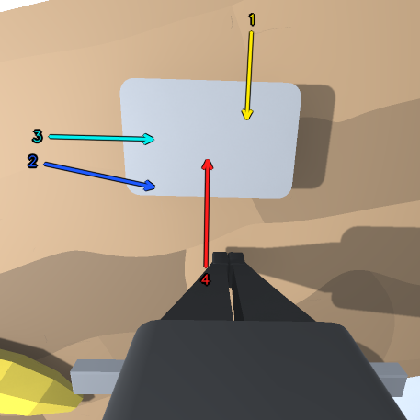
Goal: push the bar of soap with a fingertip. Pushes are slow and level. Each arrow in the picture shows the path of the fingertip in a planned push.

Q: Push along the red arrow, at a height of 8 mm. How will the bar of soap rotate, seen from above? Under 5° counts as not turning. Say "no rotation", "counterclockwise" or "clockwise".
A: no rotation
